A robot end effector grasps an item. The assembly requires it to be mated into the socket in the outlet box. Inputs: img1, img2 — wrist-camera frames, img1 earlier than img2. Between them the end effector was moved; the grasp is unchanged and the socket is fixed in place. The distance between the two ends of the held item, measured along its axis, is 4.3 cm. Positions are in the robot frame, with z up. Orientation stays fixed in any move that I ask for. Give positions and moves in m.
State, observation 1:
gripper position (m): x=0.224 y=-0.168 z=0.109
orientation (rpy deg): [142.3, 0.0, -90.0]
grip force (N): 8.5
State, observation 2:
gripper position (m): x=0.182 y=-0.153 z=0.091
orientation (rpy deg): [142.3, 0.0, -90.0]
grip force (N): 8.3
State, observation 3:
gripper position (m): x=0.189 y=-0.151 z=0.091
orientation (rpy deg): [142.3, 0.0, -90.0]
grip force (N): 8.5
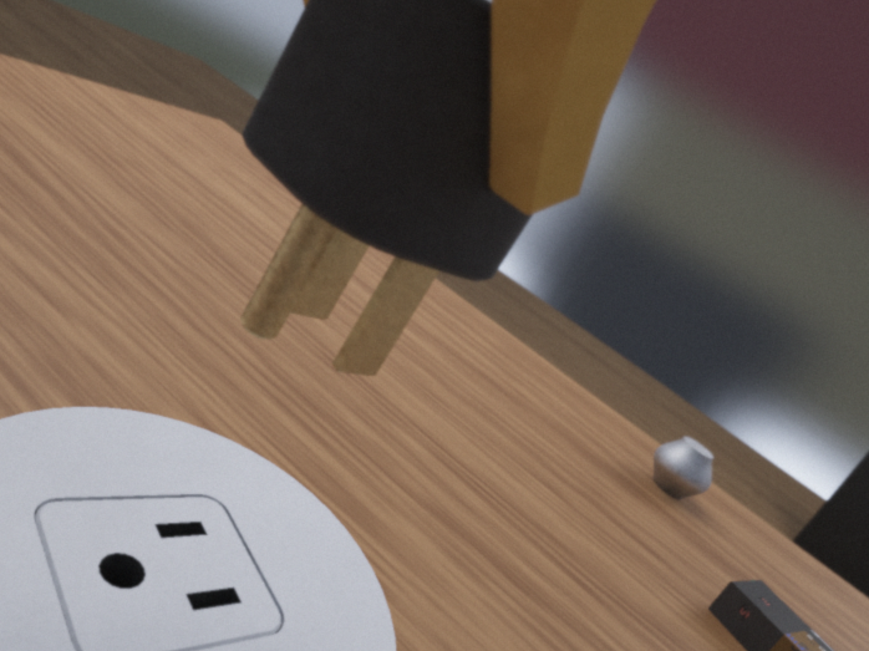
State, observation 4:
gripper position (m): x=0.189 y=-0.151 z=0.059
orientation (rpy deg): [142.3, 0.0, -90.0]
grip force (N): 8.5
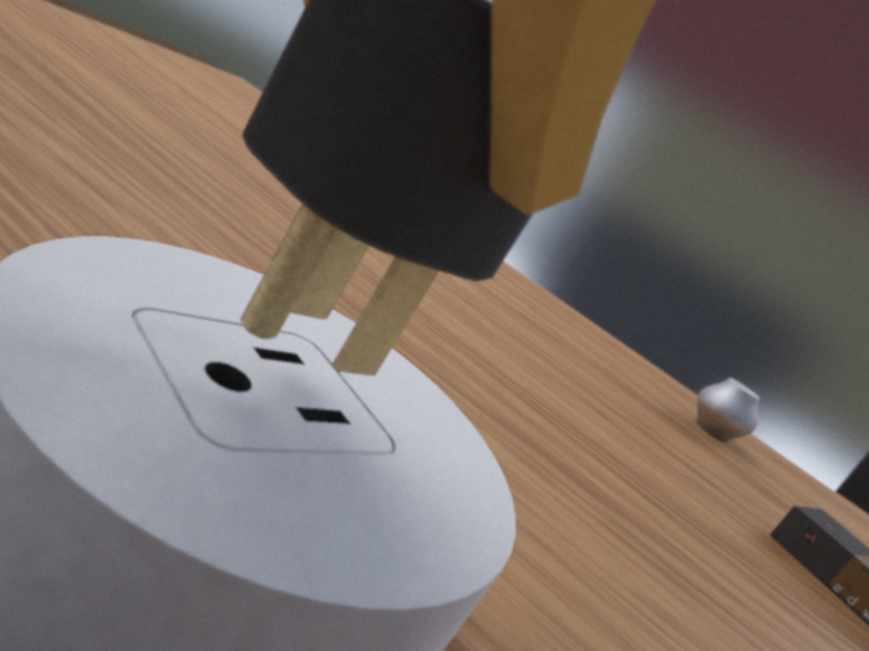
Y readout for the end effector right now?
-0.151 m

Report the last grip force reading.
8.5 N

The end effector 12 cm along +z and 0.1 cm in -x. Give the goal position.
x=0.188 y=-0.151 z=0.179
